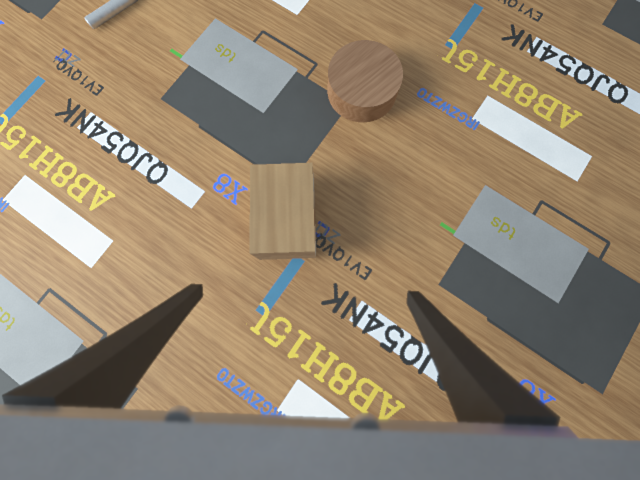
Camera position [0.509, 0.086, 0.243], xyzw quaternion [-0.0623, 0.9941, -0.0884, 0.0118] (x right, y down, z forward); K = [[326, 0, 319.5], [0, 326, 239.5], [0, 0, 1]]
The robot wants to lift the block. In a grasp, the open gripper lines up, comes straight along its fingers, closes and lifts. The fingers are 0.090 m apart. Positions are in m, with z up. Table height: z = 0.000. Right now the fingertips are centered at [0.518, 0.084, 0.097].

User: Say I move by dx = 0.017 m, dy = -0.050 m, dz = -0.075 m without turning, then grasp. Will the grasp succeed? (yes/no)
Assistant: yes

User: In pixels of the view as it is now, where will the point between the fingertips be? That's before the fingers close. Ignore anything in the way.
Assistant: [295, 219]

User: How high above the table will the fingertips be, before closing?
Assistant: 0.022 m
